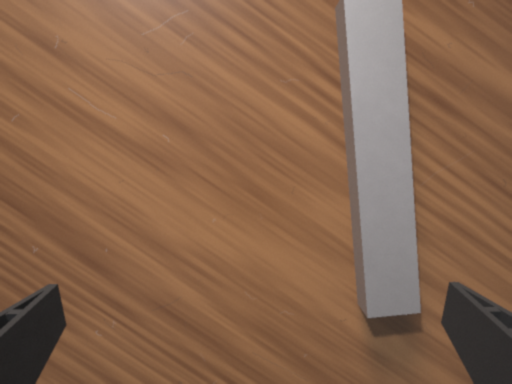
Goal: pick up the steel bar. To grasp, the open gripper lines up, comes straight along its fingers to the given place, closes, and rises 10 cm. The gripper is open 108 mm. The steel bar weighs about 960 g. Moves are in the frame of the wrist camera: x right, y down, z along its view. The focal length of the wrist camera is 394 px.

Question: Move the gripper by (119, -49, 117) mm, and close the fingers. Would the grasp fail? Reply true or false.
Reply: true
